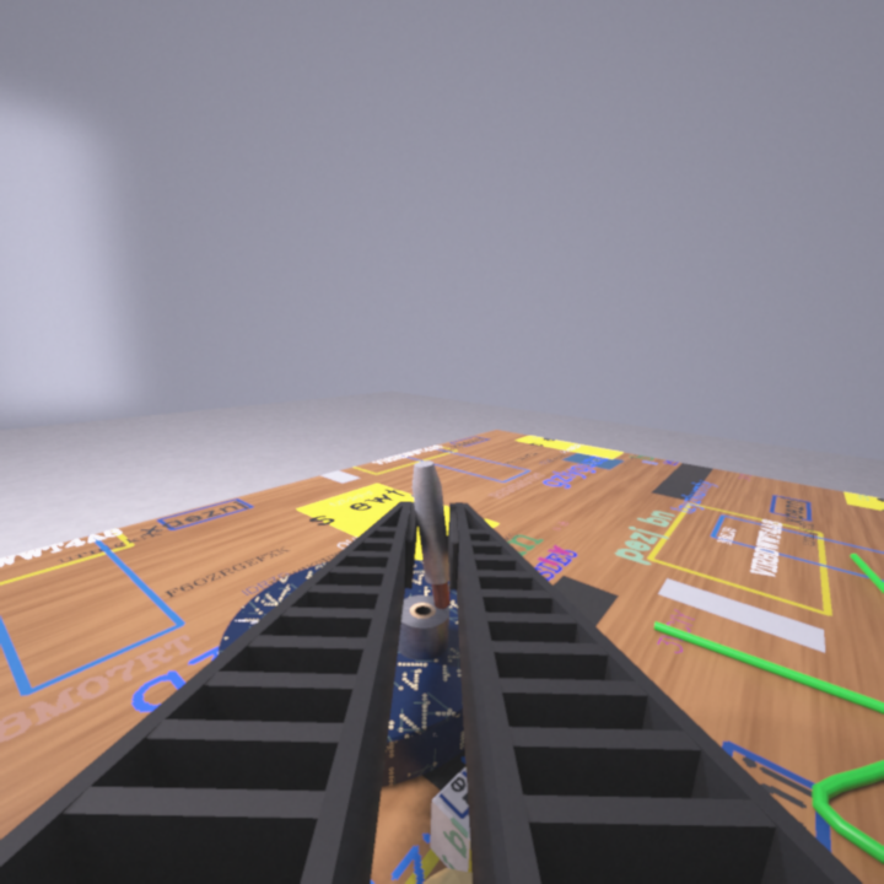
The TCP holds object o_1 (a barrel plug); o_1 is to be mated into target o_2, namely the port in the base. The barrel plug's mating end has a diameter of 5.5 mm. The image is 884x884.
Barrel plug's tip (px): (442, 606)
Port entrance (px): (422, 610)
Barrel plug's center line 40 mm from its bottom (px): (427, 493)
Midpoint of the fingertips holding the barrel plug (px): (433, 522)
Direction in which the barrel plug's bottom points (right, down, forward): [0.12, 0.97, 0.23]
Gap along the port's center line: 1.4 mm
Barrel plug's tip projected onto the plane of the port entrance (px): (442, 609)
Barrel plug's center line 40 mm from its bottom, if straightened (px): (447, 493)

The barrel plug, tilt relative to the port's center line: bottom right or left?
Right

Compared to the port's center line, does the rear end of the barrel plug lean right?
No

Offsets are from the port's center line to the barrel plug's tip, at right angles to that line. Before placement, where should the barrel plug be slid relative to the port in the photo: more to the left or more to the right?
It should be slid more to the left.

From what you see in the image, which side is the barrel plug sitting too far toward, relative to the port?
The right
